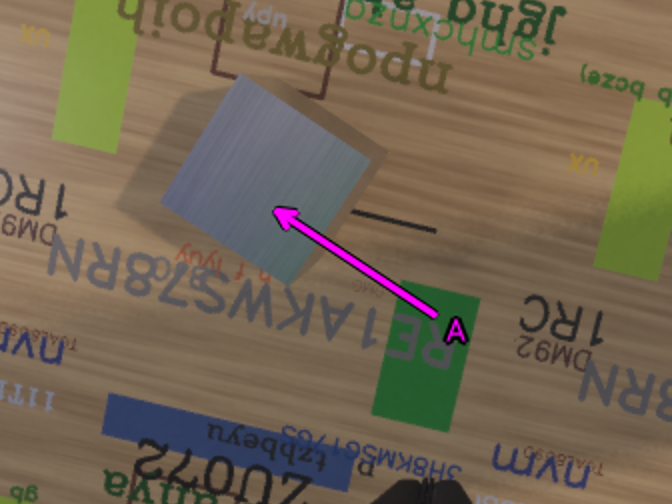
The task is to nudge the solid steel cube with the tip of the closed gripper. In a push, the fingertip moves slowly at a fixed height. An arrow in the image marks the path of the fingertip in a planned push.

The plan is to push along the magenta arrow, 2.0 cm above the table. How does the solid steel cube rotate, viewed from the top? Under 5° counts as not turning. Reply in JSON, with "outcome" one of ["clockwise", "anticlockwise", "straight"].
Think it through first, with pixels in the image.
The push goes from (434, 314) to (277, 211).
In the image, it goes mostly left.
The center of mass is at (283, 175).
The push's line passes below the center of mass.
Pushing left, below the center of mass, turns it clockwise.
Answer: {"outcome": "clockwise"}
